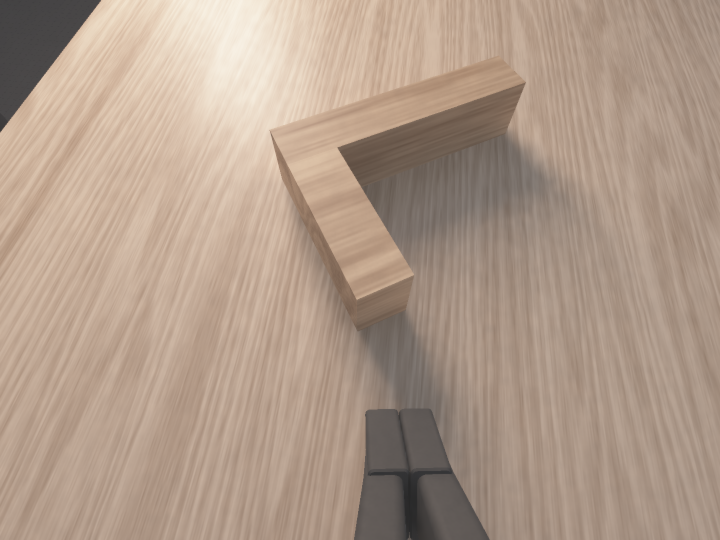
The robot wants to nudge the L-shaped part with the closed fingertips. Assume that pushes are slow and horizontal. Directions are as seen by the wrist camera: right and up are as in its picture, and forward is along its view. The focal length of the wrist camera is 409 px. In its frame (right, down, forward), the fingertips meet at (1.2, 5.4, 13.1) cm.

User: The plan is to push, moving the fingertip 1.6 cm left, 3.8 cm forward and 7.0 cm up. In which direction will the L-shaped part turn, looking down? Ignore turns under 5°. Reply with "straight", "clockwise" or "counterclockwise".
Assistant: clockwise
